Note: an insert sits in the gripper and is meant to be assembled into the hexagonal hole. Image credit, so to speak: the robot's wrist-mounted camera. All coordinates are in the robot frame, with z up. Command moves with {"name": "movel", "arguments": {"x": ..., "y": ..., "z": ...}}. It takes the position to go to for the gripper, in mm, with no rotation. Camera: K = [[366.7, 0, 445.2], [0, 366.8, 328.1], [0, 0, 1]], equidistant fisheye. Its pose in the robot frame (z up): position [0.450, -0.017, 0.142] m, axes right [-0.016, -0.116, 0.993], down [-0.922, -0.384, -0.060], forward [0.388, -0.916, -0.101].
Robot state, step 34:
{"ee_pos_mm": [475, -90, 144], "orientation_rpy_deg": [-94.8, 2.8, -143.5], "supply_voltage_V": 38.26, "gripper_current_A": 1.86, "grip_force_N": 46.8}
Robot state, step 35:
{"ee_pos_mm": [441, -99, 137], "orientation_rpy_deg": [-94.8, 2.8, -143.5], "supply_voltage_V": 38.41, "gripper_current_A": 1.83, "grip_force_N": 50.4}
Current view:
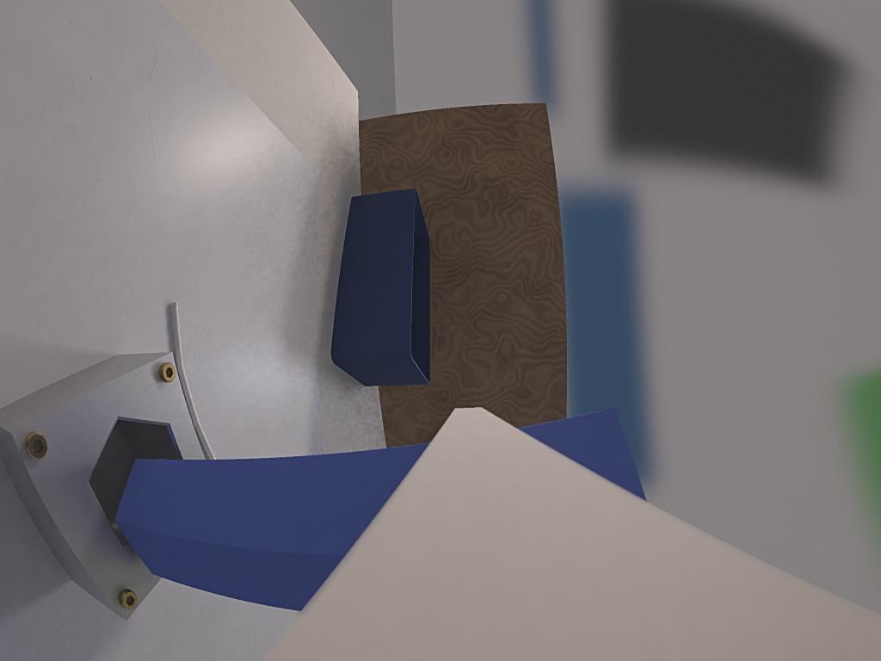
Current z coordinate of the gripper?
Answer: 137
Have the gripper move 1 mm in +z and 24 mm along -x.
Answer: {"name": "movel", "arguments": {"x": 417, "y": -99, "z": 138}}
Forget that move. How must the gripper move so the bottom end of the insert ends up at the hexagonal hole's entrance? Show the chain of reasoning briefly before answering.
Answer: Now at [441, -99, 137]
Move by [10, 6, -5]
x: 441 + 10 = 451
y: -99 + 6 = -93
z: 137 - 5 = 132
Final answer: {"name": "movel", "arguments": {"x": 451, "y": -93, "z": 132}}
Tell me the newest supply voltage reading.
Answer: 38.41 V
